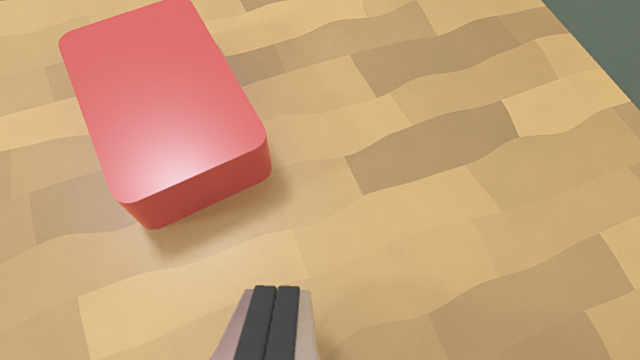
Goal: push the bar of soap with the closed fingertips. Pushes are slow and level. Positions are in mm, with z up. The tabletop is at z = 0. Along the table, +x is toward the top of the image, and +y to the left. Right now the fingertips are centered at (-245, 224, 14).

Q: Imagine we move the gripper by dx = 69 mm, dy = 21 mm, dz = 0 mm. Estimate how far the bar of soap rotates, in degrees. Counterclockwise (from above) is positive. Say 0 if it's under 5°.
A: 14

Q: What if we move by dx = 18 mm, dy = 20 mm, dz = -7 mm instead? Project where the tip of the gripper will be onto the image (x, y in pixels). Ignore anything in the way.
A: (221, 270)

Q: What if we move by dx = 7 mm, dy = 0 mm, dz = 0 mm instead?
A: (278, 300)

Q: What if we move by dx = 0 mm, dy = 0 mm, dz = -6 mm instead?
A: (278, 328)

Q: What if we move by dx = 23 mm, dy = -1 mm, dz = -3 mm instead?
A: (283, 253)
